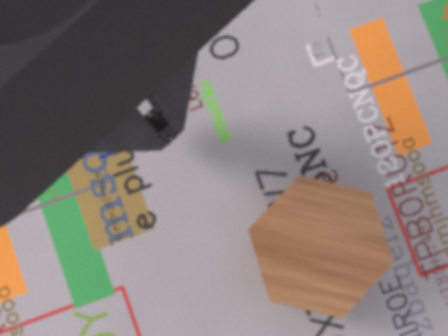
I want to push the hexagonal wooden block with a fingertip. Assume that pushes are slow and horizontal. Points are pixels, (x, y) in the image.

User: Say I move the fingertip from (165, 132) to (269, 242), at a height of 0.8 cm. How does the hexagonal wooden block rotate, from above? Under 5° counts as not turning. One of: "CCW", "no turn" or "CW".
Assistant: CCW
